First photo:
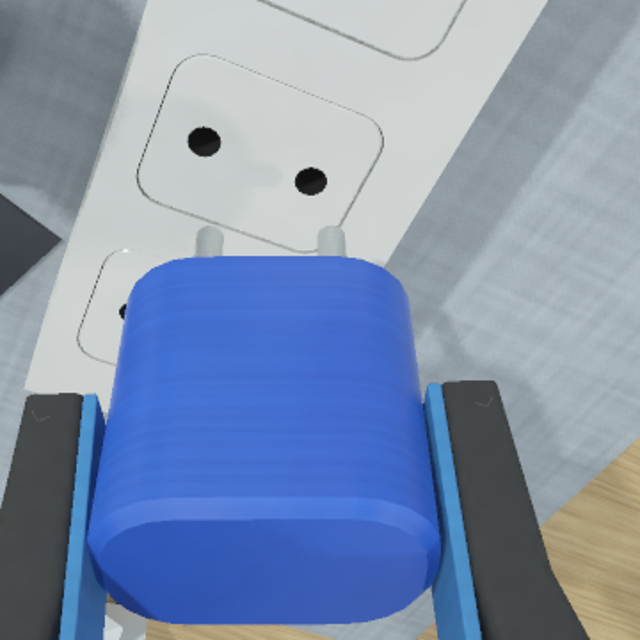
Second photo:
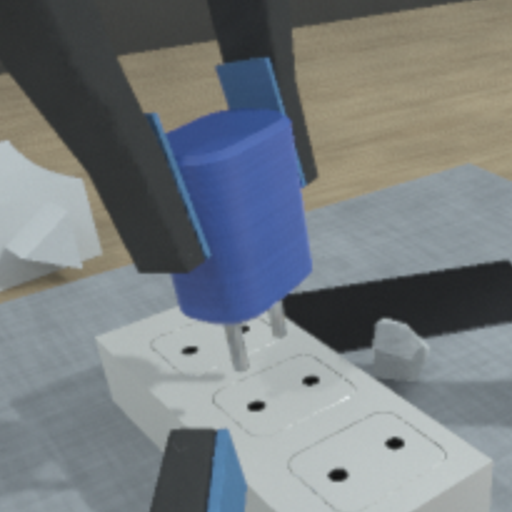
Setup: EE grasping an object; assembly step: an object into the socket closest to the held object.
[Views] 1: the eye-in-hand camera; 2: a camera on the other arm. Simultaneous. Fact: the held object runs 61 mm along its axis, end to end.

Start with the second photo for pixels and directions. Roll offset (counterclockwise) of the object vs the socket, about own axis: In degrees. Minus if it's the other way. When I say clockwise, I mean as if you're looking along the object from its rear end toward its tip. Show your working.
Across its tip, its midline runs from (255, 350) to (267, 352)
Matched to the socket, that would run from (257, 348) to (265, 354)
So it's rolled about 23° counterclockwise
So: 23
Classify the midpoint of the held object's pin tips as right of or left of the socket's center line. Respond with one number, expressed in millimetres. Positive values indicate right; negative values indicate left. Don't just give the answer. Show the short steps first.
Tip at (261, 351), socket at (284, 393)
Gap along the axis ≈ 14.5 mm
Pushed straight in, it lands at (267, 393)
Its miss has a component of 16.2 px left
Scale that way ≈ 3.46 px/mm
Offset = 16.2 / 3.46 = 4.7 mm
So: -4.7
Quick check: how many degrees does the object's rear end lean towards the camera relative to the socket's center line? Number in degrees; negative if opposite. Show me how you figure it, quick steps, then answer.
If it were straight, the object would be seen about 58° from end-on
It's seen about 60° from end-on
Its rear end leans 60 - 58 = 2° away from the camera, so its tip points towards the camera
So: -2
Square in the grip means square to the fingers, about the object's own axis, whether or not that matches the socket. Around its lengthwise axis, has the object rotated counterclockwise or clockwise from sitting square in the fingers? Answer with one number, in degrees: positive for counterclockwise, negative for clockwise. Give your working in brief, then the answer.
Across its tip, its midline runs from (255, 350) to (267, 352)
Square in the fingers, that would run from (255, 350) to (267, 352)
So it's rolled about 0°
So: 0
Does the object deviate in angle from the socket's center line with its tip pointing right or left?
Right
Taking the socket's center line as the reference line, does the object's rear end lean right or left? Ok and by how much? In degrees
3° left
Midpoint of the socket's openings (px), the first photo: (258, 162)
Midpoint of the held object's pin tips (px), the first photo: (270, 234)
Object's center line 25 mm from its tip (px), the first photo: (268, 347)
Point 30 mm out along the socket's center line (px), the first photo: (254, 272)
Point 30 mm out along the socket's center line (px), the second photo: (272, 303)
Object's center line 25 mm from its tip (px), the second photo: (244, 270)
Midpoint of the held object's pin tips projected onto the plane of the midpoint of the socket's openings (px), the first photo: (271, 184)
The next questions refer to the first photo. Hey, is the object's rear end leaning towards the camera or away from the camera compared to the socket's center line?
Away
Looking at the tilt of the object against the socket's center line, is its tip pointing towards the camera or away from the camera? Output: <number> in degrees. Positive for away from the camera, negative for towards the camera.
-4
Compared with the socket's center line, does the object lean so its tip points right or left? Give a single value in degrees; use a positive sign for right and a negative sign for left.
0
